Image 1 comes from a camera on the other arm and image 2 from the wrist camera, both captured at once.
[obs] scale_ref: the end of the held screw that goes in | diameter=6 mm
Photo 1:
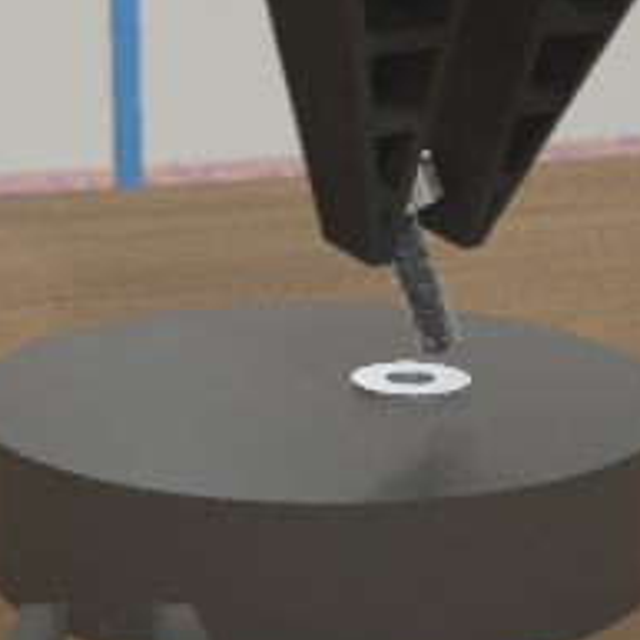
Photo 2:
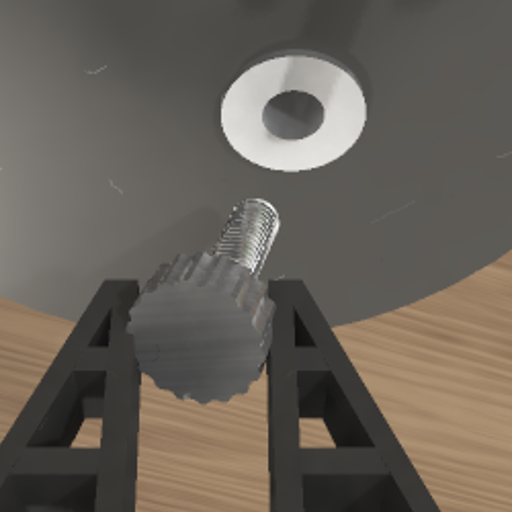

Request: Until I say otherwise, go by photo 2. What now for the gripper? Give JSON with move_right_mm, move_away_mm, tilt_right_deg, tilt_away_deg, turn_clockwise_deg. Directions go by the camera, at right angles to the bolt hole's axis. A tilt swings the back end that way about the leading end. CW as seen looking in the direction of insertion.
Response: {"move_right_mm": 5.1, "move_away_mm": -9.9, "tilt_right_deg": 14, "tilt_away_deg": 15, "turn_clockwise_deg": 0}
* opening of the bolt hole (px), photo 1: (410, 377)
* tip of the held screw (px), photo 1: (441, 349)
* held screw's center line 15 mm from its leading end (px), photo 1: (407, 250)
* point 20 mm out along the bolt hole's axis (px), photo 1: (415, 242)
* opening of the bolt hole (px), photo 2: (293, 115)
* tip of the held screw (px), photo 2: (256, 219)
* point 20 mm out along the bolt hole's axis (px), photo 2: (302, 231)
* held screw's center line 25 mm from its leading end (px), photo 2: (198, 335)
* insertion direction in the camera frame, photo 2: [0.00, -0.62, 0.79]
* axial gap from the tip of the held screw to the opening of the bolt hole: 7 mm
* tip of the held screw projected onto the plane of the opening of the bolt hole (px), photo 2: (255, 180)
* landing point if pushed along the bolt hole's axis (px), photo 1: (439, 398)
